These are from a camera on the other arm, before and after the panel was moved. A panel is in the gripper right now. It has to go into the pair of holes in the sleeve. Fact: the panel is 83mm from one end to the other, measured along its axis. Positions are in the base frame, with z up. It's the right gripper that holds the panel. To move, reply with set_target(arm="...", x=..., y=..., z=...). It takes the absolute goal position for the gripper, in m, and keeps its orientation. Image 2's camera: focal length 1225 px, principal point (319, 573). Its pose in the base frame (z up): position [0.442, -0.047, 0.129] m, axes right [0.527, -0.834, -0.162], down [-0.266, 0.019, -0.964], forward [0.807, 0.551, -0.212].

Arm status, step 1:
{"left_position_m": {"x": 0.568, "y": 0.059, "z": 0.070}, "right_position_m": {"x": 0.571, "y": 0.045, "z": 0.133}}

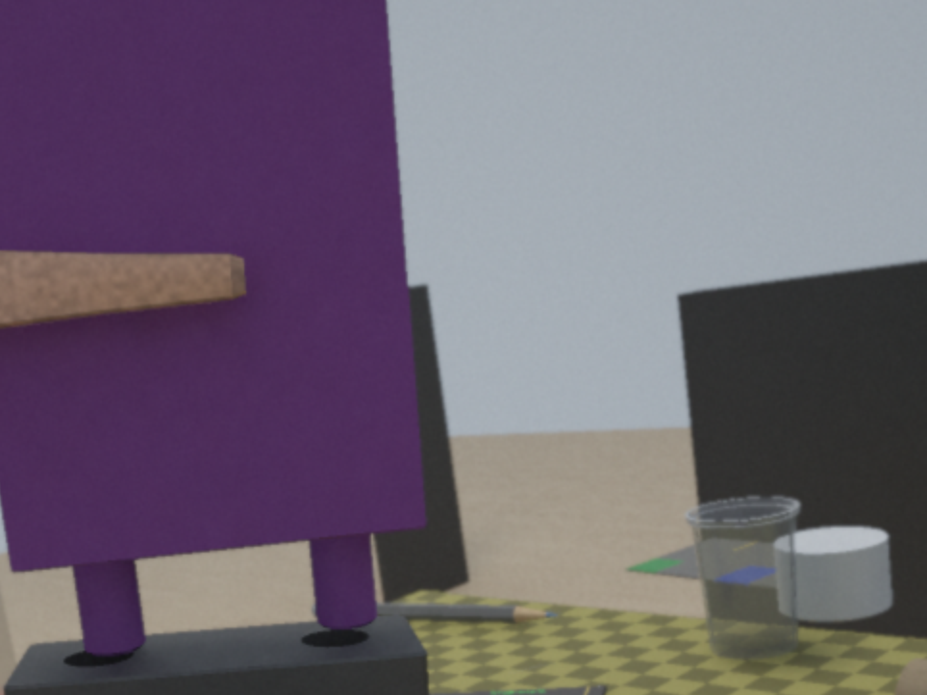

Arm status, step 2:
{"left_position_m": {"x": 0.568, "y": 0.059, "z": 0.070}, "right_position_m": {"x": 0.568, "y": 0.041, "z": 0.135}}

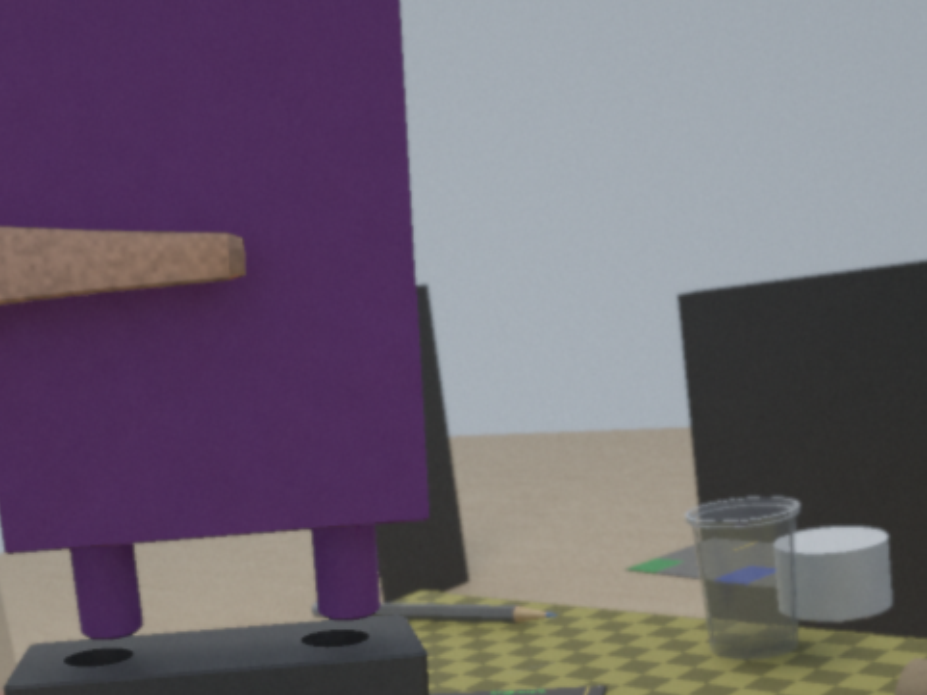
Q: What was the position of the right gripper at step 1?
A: {"x": 0.571, "y": 0.045, "z": 0.133}

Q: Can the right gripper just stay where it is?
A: set_target(arm="right", x=0.568, y=0.041, z=0.135)
